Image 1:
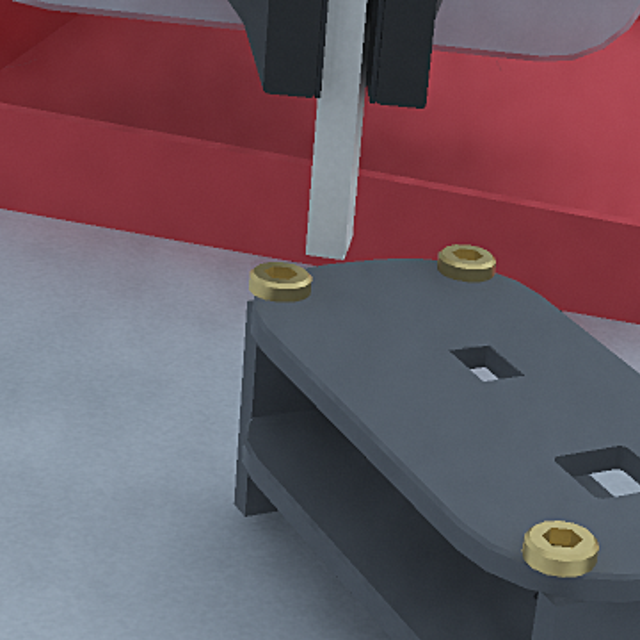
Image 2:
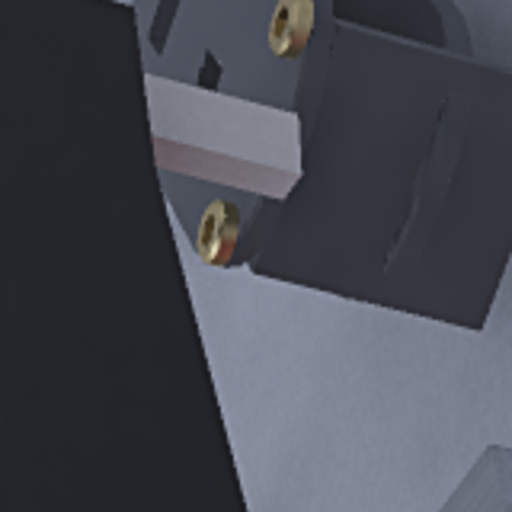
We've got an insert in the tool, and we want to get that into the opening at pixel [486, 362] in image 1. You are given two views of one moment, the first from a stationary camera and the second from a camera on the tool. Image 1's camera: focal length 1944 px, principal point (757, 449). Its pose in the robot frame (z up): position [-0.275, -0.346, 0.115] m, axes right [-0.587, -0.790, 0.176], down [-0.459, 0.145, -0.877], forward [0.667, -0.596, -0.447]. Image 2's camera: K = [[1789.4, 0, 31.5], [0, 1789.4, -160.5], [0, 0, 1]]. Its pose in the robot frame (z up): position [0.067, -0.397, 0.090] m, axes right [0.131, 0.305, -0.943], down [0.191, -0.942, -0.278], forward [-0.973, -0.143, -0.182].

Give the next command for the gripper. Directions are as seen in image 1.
Turn the insert 34° counterclockwise, as seen from its rear end. Move the insert 18 mm right and 26 mm toward the camera. Then push it straight in.

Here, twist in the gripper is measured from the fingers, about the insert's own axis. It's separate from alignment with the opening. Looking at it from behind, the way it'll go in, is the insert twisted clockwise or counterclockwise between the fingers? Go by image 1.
clockwise

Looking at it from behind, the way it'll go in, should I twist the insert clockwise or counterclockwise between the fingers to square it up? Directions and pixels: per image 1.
counterclockwise

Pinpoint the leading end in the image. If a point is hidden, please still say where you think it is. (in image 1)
(329, 245)

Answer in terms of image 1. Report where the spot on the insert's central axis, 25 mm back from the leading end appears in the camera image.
(347, 30)

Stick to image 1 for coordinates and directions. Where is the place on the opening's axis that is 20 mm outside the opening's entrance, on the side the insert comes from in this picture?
(509, 180)

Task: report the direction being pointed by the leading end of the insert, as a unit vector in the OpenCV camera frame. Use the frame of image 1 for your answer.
[-0.18, 0.88, 0.45]

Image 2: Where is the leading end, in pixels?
(290, 157)

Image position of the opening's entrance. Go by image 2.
(208, 78)

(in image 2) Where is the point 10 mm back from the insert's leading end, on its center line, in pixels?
(192, 130)

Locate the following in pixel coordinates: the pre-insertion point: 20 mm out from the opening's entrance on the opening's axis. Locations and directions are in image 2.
(39, 32)

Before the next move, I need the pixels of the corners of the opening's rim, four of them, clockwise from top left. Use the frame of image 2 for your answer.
(207, 49), (222, 69), (209, 108), (194, 86)

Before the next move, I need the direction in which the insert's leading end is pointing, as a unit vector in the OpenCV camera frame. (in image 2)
[0.94, 0.28, 0.18]

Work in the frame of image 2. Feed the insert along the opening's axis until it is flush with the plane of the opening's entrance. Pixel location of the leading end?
(291, 157)

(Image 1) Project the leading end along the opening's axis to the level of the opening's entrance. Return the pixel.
(329, 246)

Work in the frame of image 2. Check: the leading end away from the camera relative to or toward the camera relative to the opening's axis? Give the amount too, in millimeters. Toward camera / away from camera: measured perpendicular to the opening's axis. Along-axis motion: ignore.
Toward, 31 mm

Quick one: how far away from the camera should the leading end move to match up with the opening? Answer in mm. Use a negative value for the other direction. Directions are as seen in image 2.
+31
